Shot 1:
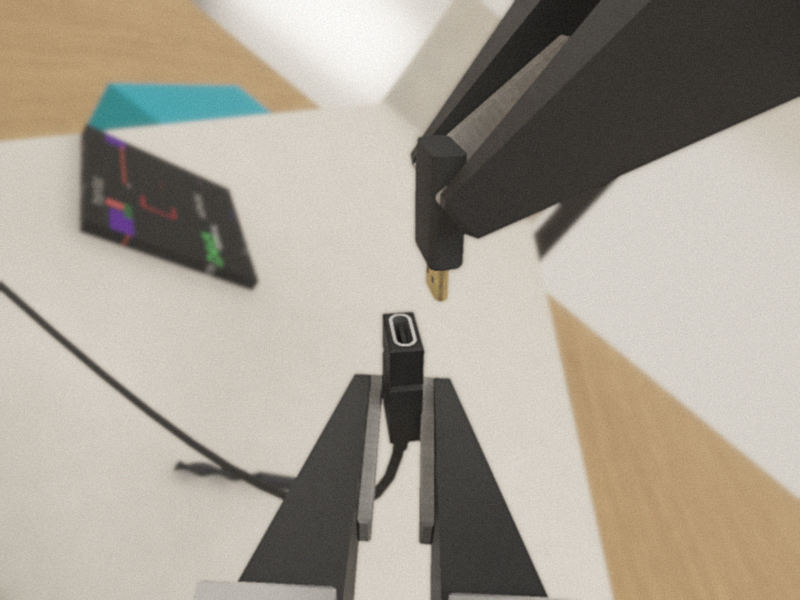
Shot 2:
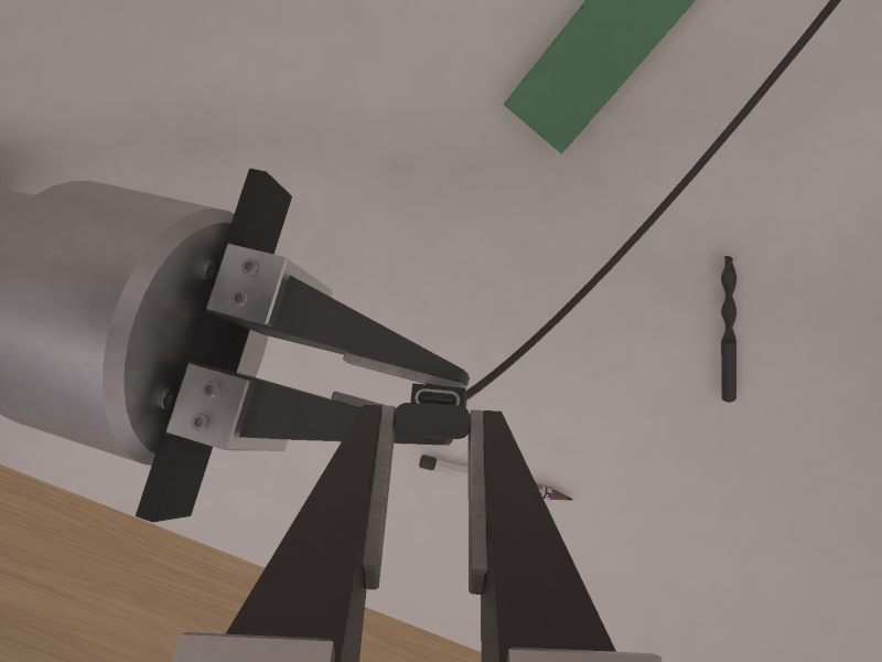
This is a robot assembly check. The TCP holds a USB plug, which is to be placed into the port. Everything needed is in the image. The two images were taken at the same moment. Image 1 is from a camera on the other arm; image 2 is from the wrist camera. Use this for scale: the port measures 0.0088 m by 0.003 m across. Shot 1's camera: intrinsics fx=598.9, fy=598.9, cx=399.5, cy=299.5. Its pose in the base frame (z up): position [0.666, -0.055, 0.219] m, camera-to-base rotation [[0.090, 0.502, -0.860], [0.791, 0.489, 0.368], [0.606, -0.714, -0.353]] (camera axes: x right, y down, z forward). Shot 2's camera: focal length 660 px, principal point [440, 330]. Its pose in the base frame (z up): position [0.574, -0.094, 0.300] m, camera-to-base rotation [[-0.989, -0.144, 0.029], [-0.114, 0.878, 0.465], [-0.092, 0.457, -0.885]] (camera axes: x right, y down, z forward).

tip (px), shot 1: [436, 291]
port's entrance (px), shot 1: [402, 329]
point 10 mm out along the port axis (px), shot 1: [403, 282]
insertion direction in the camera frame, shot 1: [-0.01, 0.83, 0.55]
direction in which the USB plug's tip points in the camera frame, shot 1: [0.00, 0.87, 0.49]
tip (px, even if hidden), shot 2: [431, 424]
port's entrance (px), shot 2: [437, 399]
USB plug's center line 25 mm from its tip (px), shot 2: [432, 419]
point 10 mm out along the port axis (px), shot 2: [434, 395]
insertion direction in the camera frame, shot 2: [0.06, 0.17, 0.98]
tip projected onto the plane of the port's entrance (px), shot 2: [434, 425]
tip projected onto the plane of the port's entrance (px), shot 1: [434, 327]
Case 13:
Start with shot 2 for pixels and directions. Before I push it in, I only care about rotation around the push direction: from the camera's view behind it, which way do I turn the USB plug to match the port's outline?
Clockwise
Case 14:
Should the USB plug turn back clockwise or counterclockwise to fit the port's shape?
clockwise
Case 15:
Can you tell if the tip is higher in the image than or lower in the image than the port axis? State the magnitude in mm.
lower, 5.8 mm
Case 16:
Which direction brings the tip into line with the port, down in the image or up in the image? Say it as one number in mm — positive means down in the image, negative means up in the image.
-5.8
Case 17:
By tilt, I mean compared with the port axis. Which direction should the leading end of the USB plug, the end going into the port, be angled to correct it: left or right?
right
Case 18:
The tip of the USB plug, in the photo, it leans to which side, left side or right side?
left
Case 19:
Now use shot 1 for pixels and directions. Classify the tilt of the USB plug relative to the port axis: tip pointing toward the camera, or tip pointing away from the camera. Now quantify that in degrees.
toward, 4.2°
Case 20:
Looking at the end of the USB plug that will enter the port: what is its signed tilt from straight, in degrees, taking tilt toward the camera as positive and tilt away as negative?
4.2°
